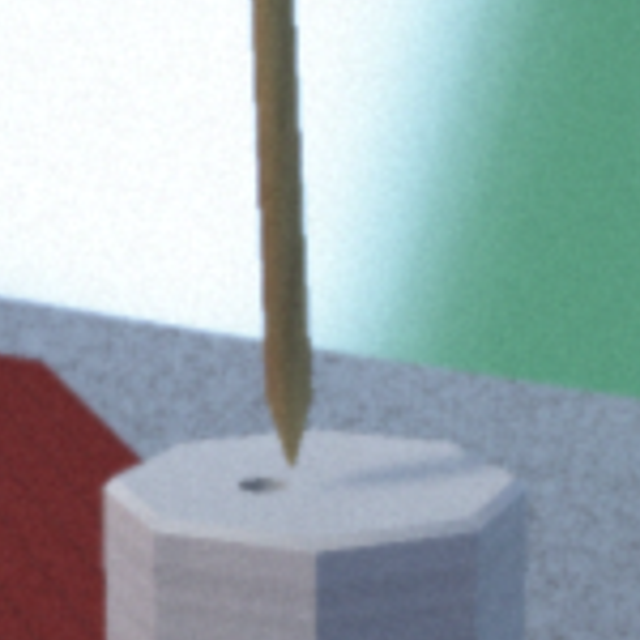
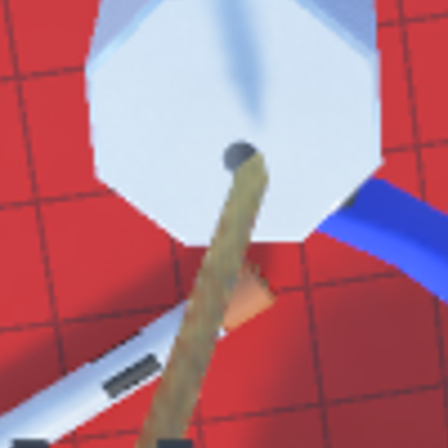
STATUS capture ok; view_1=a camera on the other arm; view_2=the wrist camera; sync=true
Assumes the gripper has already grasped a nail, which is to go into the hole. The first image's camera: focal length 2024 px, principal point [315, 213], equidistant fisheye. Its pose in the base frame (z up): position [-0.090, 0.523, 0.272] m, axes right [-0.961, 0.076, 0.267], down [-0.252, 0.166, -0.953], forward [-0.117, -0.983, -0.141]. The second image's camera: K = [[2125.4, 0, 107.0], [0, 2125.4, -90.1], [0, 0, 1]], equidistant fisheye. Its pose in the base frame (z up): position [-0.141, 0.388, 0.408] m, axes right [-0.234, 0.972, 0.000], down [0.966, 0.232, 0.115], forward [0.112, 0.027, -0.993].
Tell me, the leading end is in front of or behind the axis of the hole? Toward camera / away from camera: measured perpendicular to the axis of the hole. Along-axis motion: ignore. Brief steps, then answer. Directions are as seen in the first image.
The first image: leading end at [291, 466], hole at [264, 485]
The second image: leading end at [260, 153], hole at [241, 158]
Let g be the gap along the axis, d the offset away from the first image's camera, and s the offset to the right in the first image
s ≈ 1.6 mm
In the first image it looks 1.1 mm out along the axis: 0.96 g + 0.27 d = 1.1
In the second image it looks 1.5 mm across the axis (right is positive): -0.97 d + 0.25 s = 1.5
Solving: g = 1.5 mm, d = -1.1 mm
Final answer: In front
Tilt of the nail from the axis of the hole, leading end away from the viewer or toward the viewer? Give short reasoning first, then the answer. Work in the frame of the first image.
If it were straight, the nail would be seen about 75° from end-on
It's seen about 82° from end-on
Its tail end leans 82 - 75 = 7° away from the viewer, so its leading end points toward the viewer
Final answer: Toward
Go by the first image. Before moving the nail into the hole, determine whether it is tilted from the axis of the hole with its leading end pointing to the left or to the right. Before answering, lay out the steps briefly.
Leading end at [291, 466]
20 mm back along its center line: [277, 125]
If it were straight, that would be at [291, 126]
The difference has a component of 13.4 px to the left
At about 17.34 px/mm, that's 13.4 / 17.34 = 0.8 mm
Its tail end leans asin(0.8 / 20) = 2° that way, so its leading end points to the right
Final answer: Right
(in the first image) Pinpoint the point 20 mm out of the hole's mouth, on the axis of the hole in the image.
[262, 150]
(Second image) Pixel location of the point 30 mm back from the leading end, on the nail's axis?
[191, 352]
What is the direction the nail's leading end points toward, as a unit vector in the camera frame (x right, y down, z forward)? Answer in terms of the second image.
[0.22, -0.35, 0.91]
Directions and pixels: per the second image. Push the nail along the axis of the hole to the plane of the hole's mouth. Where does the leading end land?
[260, 145]
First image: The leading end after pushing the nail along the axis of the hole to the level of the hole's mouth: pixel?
[291, 490]
